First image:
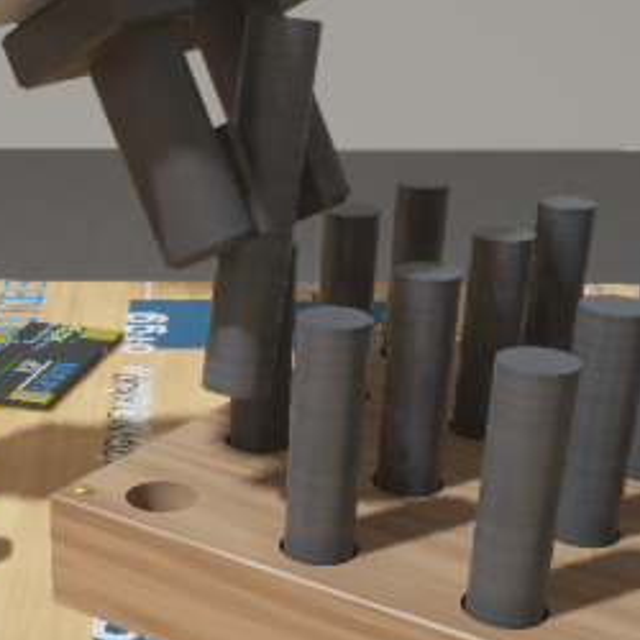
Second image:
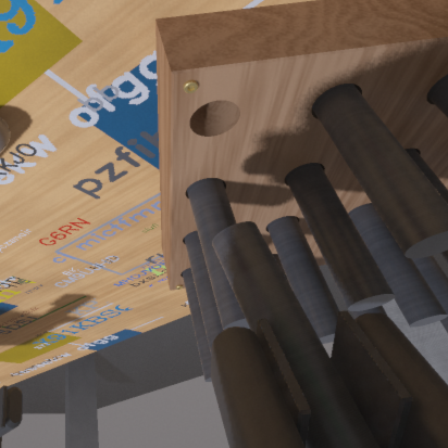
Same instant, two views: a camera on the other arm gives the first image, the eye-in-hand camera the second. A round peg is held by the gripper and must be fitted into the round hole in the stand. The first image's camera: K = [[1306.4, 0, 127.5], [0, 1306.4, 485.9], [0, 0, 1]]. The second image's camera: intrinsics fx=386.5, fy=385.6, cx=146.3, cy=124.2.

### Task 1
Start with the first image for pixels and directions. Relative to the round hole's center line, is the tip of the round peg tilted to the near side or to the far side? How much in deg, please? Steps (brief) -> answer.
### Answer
If it were straight, the round peg would be seen about 69° from end-on
It's seen about 76° from end-on
Its rear end leans 76 - 69 = 7° to the far side, so its tip points to the near side
Answer: 7° to the near side

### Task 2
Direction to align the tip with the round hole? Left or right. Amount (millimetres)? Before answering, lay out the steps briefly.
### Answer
Tip at (235, 389), round hole at (161, 496)
Gap along the axis ≈ 30.5 mm
Pushed straight in, it lands at (231, 520)
Its miss has a component of 69.9 px right
Scale that way ≈ 4.51 px/mm
Offset = 69.9 / 4.51 = 15.5 mm
Answer: 15.5 mm left

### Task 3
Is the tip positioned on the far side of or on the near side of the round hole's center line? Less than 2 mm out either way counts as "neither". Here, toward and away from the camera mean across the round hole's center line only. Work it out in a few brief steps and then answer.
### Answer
The first image: tip at (235, 389), round hole at (161, 496)
The second image: tip at (234, 234), round hole at (214, 119)
Let g be the gap along the axis, d the offset away from the first image's camera, and s the offset to the right in the first image
s ≈ 15.5 mm
In the first image it looks 22.5 mm out along the axis: 0.9 g + 0.43 d - 0.01 s = 22.5
In the second image it looks -6.7 mm across the axis (right is positive): 0.96 d + 0.27 s = -6.7
Solving: g = 30.6 mm, d = -11.3 mm
Answer: near side

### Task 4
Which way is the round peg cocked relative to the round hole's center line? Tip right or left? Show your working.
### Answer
Tip at (235, 389)
50 mm back along its center line: (268, 142)
If it were straight, that would be at (243, 144)
The difference has a component of 25.4 px right
At about 5.18 px/mm, that's 25.4 / 5.18 = 4.9 mm
Its rear end leans asin(4.9 / 50) = 6° that way, so its tip points left
Answer: left
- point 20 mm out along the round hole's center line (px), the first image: (162, 414)
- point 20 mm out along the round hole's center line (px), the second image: (233, 169)
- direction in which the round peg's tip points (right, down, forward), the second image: [-0.30, -0.70, 0.65]
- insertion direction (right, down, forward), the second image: [-0.15, -0.72, 0.68]
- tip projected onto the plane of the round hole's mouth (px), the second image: (208, 156)

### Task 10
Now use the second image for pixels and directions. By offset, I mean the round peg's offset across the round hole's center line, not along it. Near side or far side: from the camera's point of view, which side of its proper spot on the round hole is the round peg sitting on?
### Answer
Far side

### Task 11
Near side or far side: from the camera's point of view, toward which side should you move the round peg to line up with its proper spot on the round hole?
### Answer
Near side
